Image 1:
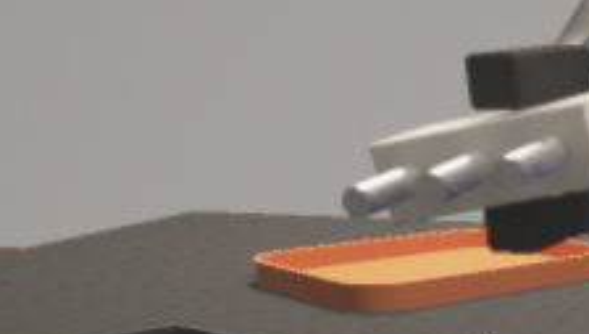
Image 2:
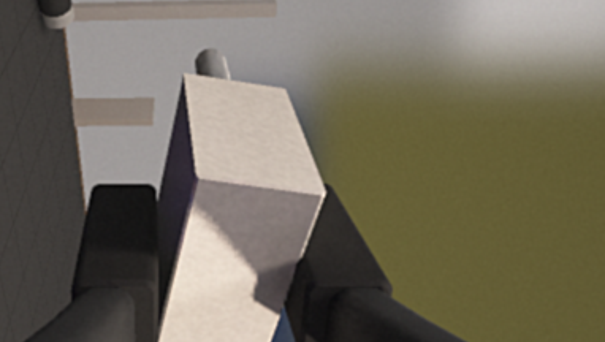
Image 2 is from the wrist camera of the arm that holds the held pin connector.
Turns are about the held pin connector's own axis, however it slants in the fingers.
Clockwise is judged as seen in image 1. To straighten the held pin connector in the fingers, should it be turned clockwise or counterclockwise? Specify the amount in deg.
Clockwise, 10 degrees
